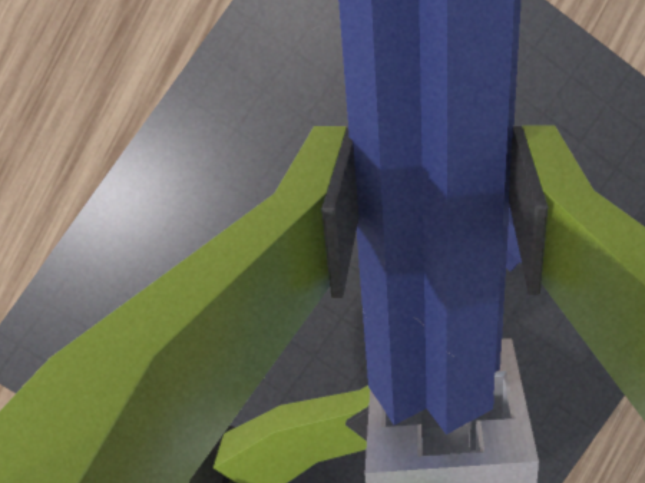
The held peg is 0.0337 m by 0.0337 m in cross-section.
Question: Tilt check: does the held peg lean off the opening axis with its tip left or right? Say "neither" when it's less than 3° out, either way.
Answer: neither
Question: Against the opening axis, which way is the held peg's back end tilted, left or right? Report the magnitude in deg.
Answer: 1° right
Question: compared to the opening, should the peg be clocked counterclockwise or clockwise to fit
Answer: clockwise
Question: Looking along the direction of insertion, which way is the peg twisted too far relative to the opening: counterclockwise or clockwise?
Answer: counterclockwise
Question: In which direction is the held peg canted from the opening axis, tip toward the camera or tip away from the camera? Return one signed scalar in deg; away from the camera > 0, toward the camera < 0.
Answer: 0
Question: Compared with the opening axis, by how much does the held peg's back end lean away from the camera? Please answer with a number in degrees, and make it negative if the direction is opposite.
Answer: 0
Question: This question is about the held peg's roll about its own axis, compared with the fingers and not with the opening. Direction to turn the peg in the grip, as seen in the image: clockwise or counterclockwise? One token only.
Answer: clockwise
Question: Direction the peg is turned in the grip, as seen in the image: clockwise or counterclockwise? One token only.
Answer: counterclockwise
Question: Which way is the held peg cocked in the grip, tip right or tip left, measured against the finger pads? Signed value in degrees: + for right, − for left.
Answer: 0
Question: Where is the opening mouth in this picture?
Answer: (447, 397)
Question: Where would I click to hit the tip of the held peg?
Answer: (435, 381)
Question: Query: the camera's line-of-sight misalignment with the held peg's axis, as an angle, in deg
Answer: 43
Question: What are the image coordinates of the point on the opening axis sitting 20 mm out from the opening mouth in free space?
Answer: (446, 343)
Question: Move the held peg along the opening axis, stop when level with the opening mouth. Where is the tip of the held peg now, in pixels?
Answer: (436, 396)
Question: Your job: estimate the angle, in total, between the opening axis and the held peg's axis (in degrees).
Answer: 1
